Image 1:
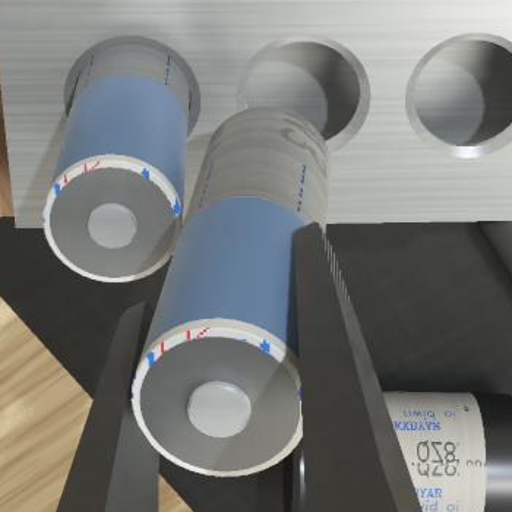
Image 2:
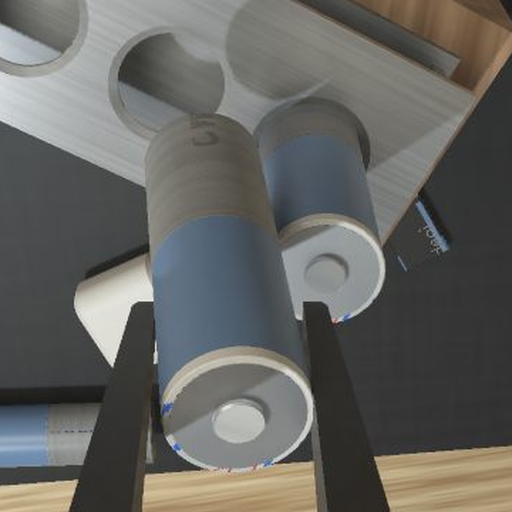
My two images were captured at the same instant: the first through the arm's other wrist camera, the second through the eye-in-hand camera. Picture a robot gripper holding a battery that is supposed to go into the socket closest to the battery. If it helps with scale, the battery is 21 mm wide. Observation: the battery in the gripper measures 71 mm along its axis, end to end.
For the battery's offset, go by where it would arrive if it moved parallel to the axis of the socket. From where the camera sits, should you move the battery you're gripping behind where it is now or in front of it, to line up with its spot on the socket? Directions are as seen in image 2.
In front
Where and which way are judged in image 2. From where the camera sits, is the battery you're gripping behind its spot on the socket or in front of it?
Behind
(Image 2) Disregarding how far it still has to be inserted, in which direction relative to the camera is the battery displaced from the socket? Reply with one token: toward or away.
away
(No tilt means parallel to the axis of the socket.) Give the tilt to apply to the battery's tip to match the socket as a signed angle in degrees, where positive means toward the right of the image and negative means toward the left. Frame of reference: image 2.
+5°
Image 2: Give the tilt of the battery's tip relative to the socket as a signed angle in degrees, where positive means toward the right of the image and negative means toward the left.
-5°
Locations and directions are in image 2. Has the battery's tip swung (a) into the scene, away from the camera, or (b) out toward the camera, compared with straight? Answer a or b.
b
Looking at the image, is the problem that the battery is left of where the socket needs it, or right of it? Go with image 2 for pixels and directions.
It's right of it.
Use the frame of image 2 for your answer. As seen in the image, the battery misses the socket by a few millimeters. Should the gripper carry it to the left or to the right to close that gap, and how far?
To the left, 7.0 mm
